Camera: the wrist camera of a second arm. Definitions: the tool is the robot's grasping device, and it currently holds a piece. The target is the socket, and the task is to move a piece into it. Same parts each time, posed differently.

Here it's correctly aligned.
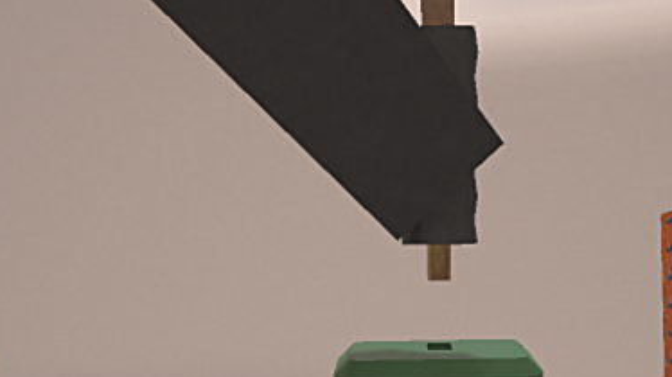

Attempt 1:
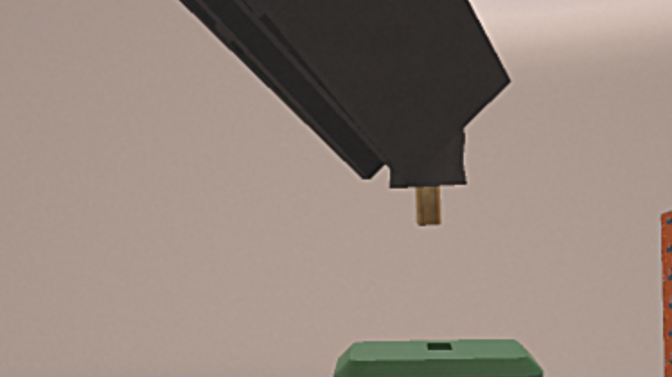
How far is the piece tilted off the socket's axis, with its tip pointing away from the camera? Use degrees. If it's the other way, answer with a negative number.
0
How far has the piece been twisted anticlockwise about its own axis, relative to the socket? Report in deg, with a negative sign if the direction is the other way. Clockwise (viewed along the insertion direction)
1
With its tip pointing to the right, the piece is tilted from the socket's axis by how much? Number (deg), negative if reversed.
2
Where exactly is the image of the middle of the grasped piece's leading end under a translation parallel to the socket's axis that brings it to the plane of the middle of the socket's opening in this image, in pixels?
(429, 346)
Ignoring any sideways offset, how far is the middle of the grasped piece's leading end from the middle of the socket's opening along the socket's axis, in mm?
17 mm

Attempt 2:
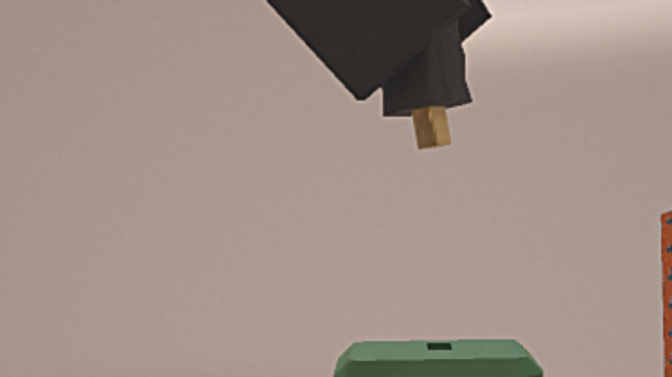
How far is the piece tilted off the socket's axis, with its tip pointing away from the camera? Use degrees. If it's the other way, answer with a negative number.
-1
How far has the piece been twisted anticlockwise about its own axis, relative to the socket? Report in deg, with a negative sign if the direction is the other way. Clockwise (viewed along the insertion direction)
-25
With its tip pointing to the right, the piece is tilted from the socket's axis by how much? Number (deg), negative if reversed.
9
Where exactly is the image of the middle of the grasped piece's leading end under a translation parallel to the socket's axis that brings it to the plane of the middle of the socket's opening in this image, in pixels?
(436, 342)
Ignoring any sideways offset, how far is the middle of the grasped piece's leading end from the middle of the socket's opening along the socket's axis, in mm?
27 mm

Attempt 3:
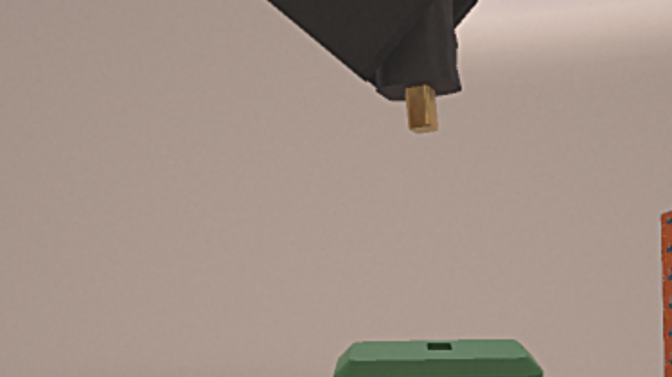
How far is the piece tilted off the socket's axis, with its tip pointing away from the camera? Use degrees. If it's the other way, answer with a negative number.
-6
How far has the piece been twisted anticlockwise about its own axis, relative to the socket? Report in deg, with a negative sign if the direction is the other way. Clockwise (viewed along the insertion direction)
-14
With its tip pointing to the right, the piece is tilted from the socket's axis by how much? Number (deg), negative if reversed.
5
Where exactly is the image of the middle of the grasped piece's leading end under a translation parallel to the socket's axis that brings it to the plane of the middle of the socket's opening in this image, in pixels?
(426, 347)
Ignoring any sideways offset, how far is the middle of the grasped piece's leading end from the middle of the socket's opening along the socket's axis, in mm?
29 mm

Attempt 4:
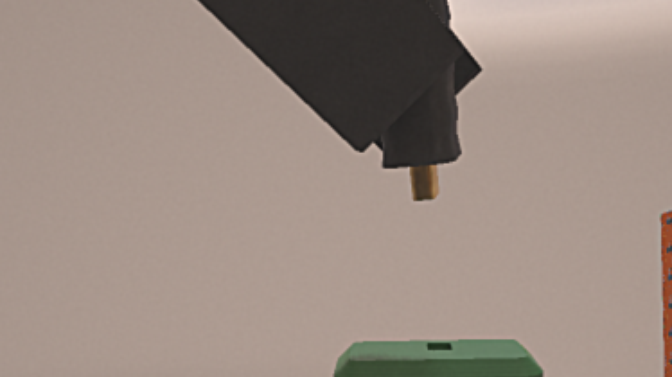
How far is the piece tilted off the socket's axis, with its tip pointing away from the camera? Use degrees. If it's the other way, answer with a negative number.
8
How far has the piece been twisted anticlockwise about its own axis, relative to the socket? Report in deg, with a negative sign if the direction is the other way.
-11
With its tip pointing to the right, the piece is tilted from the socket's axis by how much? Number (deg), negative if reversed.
5
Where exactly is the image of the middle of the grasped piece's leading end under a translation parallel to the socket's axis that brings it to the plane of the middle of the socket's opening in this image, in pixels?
(427, 341)
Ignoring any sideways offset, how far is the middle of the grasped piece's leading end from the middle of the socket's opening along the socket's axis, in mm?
20 mm

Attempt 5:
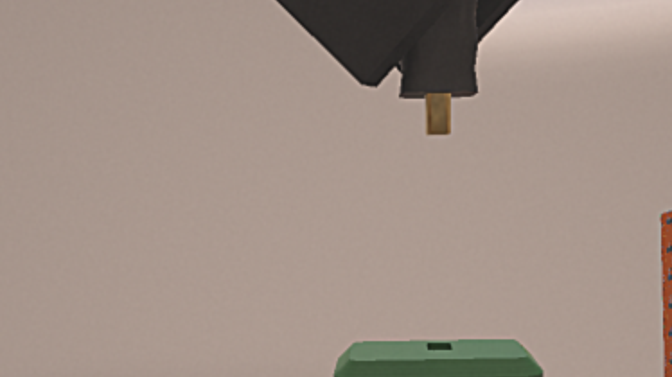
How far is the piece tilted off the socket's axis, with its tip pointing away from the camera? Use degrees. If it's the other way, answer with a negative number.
0
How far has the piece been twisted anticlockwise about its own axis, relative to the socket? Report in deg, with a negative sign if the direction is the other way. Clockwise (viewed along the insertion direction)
0
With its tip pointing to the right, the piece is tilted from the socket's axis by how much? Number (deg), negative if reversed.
0
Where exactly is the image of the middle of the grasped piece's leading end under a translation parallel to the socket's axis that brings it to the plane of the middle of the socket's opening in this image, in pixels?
(439, 346)
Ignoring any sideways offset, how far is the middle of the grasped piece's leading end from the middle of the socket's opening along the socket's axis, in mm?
28 mm

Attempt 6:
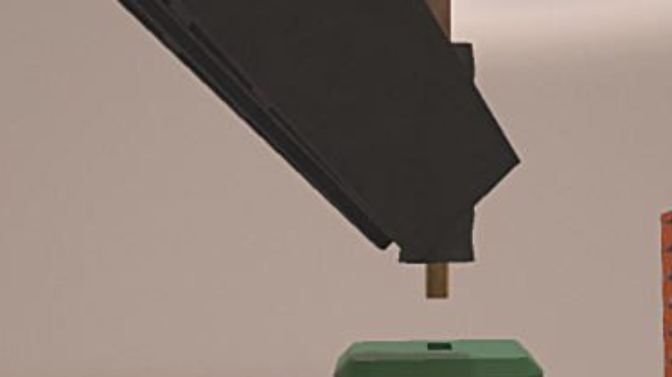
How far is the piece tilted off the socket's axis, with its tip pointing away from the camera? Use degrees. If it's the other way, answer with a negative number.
0
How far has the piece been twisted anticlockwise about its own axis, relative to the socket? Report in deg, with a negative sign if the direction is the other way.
-5
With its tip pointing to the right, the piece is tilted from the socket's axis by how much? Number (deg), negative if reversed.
0
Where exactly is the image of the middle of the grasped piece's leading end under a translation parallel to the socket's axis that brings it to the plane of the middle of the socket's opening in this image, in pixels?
(437, 348)
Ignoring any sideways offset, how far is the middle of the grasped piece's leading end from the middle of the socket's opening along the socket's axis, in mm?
7 mm

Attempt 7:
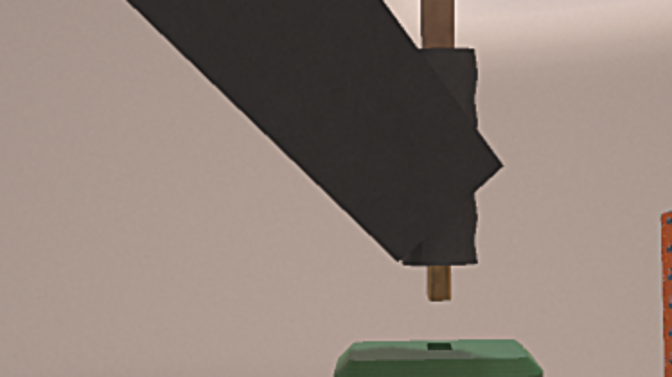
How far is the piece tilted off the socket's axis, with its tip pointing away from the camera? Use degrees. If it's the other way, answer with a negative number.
0
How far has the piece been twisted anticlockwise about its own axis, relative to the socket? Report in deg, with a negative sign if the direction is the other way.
0
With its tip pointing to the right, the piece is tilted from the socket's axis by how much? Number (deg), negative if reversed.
0
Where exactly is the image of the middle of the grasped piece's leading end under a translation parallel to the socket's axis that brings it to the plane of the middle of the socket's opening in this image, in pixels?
(439, 346)
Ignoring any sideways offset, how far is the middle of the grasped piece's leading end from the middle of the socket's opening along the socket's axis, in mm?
7 mm
